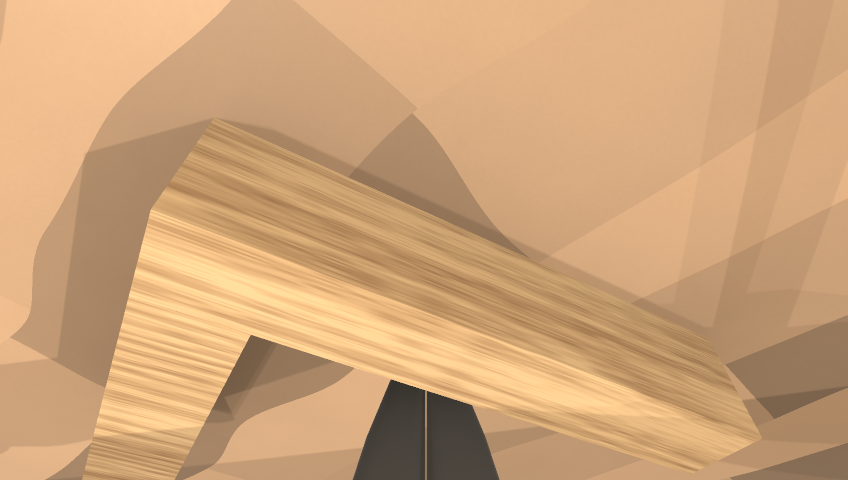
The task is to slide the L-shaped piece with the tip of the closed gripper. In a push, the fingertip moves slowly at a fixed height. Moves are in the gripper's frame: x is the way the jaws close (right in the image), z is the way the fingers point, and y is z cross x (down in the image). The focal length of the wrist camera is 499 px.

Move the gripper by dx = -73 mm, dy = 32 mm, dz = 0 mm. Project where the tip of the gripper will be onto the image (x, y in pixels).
(152, 450)

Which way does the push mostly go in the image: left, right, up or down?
left

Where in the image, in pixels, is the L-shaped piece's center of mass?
(361, 340)

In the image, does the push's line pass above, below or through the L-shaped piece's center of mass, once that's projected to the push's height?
Below it

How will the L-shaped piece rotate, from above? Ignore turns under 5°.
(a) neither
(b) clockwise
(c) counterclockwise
b

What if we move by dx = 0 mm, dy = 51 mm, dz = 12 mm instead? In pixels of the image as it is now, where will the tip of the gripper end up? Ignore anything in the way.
(426, 443)

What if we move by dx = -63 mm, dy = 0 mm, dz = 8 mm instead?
(158, 351)
